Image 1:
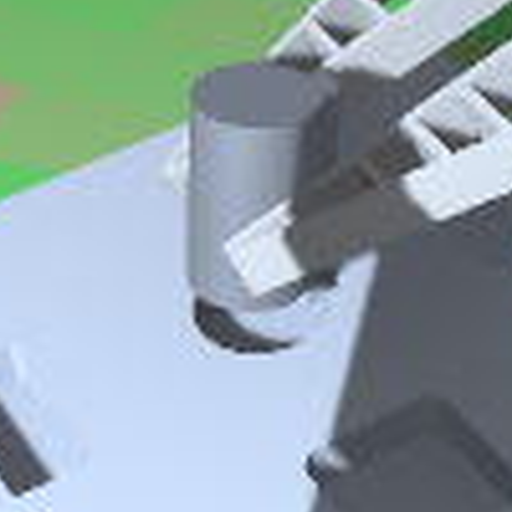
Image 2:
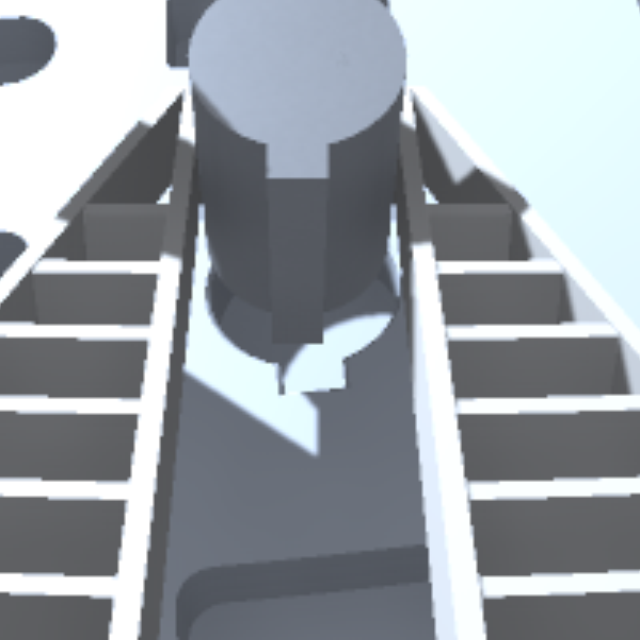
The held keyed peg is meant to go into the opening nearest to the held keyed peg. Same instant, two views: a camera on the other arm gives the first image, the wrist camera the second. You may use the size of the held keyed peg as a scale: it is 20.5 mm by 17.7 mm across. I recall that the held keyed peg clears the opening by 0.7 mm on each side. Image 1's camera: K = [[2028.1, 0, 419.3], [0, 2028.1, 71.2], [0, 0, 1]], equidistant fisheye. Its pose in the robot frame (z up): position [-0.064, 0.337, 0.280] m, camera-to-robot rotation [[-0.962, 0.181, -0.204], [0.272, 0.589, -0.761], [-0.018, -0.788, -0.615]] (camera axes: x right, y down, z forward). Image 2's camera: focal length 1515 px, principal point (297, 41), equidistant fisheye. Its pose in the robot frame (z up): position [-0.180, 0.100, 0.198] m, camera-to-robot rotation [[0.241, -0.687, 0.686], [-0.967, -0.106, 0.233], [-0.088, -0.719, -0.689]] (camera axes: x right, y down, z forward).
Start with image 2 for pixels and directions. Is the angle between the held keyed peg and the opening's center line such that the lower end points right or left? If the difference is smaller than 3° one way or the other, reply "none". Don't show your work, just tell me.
left

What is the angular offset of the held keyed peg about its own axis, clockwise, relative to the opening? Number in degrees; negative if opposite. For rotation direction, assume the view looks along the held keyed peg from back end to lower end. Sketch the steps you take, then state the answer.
Across its lower end, its midline runs from (206, 234) to (388, 234)
Matched to the opening, that would run from (206, 241) to (387, 228)
So it's rolled about 5° clockwise
Answer: 5

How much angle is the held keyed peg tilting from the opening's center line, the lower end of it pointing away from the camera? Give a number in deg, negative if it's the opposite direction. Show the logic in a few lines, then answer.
If it were straight, the held keyed peg would be seen about 39° from end-on
It's seen about 30° from end-on
Its back end leans 39 - 30 = 9° closer to the camera, so its lower end points farther from the camera
Answer: 9

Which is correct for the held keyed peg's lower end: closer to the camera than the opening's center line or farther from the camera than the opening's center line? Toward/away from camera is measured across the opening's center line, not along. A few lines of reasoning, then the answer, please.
Image 2: lower end at (297, 234), opening at (304, 285)
Image 1: lower end at (248, 275), opening at (260, 304)
Let g be the gap along the axis, d the offset away from image 2's camera, and s the offset to the right in image 2
s ≈ 0.1 mm
In image 2 it looks 5.0 mm out along the axis: 0.6 g + 0.8 d = 5.0
In image 1 it looks 4.2 mm out along the axis: 0.72 g - 0.34 d + 0.61 s = 4.2
Solving: g = 6.4 mm, d = 1.4 mm
Answer: farther
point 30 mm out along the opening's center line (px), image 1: (244, 142)
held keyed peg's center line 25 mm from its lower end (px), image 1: (255, 121)
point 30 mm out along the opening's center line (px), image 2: (274, 73)
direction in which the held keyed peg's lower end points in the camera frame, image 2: [0.00, 0.60, 0.80]
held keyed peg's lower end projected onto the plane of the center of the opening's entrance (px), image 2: (303, 275)
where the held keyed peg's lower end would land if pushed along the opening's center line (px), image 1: (252, 307)

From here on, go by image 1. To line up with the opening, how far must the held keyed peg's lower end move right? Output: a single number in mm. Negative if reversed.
1.2
